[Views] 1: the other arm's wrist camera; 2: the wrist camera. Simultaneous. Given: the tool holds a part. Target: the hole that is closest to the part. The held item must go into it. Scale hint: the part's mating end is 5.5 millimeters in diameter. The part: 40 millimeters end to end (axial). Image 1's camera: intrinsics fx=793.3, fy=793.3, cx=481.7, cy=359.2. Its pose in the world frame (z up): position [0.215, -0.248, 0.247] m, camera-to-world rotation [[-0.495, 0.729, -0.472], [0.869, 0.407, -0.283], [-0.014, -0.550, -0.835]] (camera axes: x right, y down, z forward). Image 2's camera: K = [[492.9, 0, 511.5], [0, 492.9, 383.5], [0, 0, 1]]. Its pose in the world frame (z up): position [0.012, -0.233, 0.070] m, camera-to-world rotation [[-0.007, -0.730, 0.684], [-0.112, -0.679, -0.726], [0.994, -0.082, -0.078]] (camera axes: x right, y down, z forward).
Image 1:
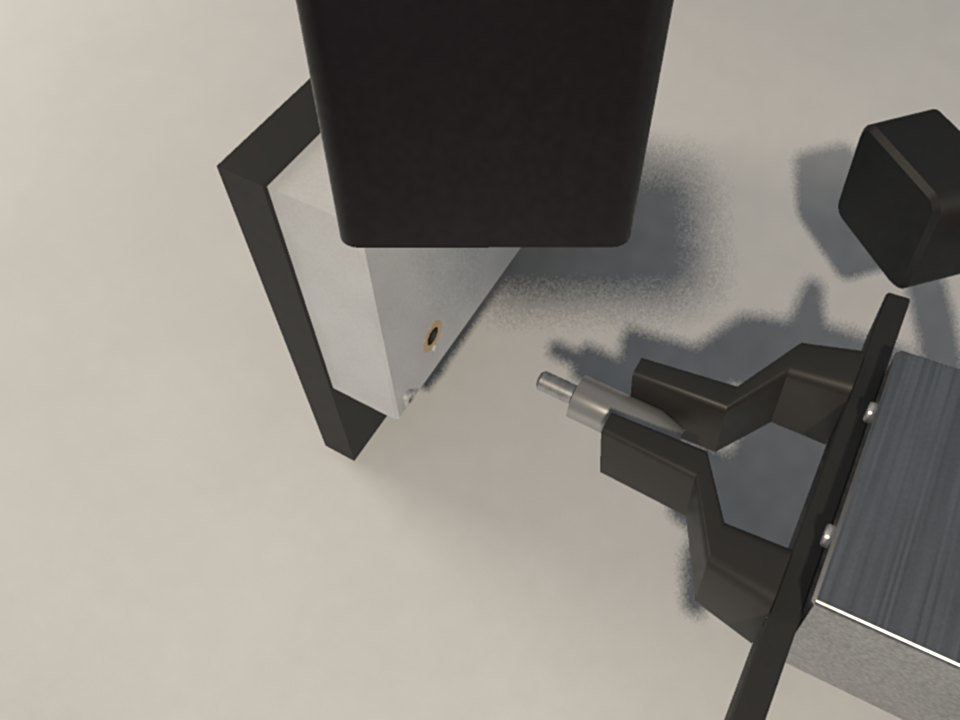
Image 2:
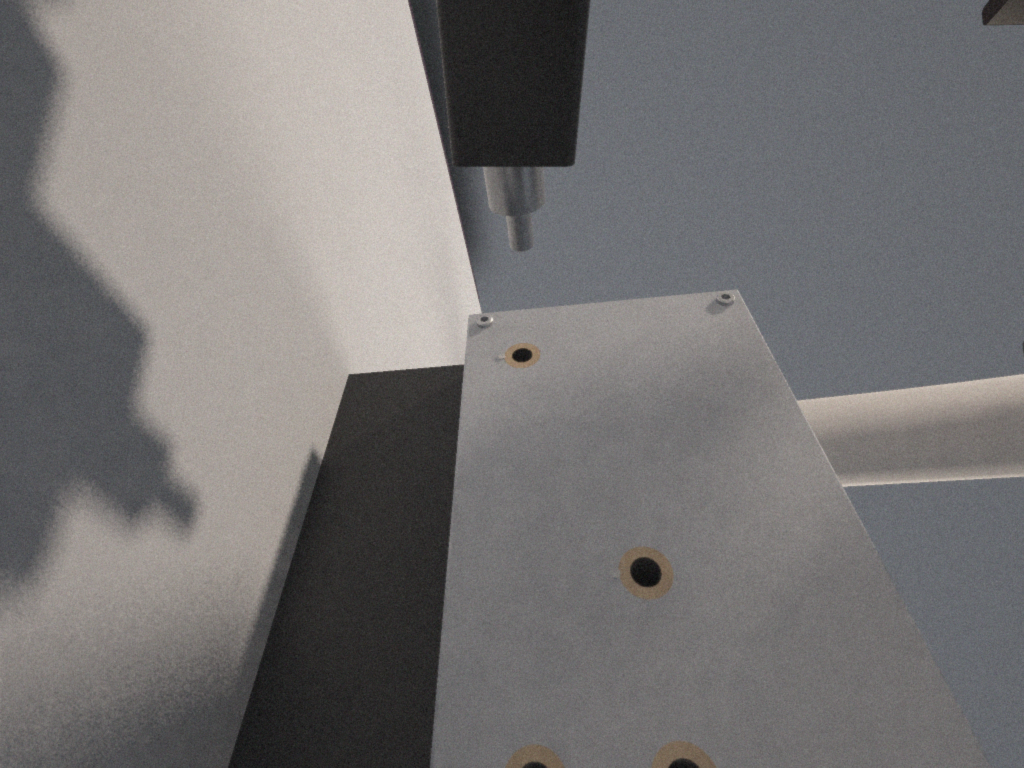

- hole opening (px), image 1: x=432, y=336
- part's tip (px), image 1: x=539, y=378
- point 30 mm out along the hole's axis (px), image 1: x=526, y=380
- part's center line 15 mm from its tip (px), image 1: x=590, y=402
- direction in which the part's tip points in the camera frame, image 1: [-0.87, -0.41, 0.28]
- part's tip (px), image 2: x=522, y=247
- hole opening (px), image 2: x=522, y=355
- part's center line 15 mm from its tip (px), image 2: x=515, y=183
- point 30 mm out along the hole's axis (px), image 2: x=509, y=262
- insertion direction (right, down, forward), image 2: [0.11, 0.68, 0.73]
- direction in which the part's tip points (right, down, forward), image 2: [0.11, 0.68, 0.73]
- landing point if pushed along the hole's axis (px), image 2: x=534, y=354
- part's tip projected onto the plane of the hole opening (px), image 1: x=432, y=329

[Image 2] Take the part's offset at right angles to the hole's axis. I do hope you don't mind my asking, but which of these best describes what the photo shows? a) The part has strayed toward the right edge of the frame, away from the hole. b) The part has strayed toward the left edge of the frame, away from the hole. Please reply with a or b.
a

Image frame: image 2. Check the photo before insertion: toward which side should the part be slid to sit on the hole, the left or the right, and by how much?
The left, 3 mm

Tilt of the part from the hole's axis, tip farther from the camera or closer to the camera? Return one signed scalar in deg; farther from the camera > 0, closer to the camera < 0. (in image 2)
0

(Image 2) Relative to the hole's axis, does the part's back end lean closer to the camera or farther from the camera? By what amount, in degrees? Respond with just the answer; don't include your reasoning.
0°

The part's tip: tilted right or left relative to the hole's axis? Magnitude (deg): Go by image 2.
0°
